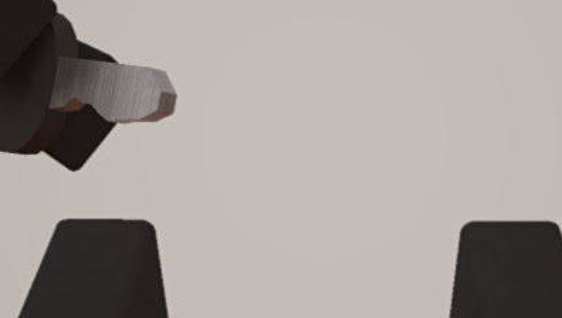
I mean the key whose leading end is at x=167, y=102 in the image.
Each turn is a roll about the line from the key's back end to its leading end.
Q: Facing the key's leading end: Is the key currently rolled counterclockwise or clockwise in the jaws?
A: counterclockwise
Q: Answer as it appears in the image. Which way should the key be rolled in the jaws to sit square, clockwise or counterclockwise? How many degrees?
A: 25° clockwise
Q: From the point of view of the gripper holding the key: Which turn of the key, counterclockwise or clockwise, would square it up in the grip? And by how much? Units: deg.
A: 25° counterclockwise
